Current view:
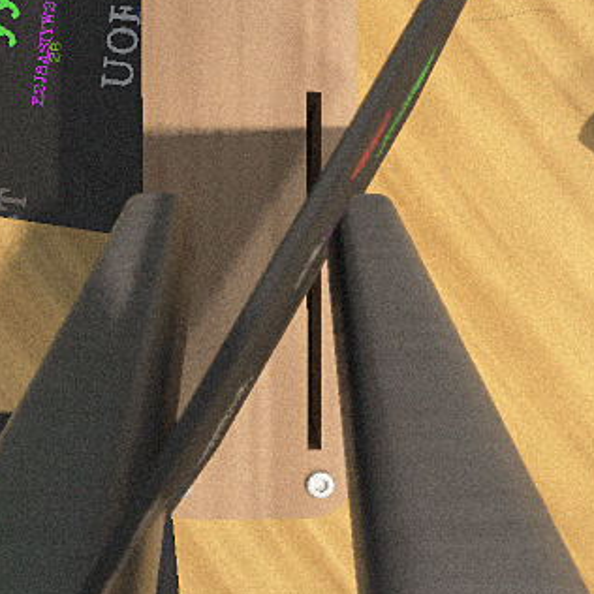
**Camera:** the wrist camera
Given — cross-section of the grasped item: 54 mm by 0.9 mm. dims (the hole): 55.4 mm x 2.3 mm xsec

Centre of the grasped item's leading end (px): (314, 273)
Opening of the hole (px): (314, 271)
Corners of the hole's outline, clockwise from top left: (306, 92), (321, 92), (321, 449), (306, 449)
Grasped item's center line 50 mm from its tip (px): (318, 244)
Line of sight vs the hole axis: 3°
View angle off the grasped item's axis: 3°
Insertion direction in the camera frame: [-0.03, -0.02, 1.00]
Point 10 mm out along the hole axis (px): (317, 272)
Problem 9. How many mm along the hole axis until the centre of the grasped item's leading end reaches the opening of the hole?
Hard to tell from nearly end-on: about 13 to 29 mm. A look from the side would help.
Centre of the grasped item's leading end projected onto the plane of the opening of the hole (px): (310, 271)
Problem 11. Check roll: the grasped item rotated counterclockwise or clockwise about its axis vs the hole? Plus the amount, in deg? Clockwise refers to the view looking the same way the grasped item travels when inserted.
Clockwise, 30°
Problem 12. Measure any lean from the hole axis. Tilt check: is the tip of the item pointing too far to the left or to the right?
right
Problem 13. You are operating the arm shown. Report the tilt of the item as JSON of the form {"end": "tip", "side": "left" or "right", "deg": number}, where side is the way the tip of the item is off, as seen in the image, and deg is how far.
{"end": "tip", "side": "right", "deg": 2}
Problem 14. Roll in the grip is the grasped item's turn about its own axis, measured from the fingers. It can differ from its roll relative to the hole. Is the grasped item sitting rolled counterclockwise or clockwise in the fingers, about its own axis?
Clockwise
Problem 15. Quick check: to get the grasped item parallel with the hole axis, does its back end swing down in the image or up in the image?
Down
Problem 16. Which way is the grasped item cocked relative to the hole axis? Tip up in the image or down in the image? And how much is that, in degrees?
Down, 4°
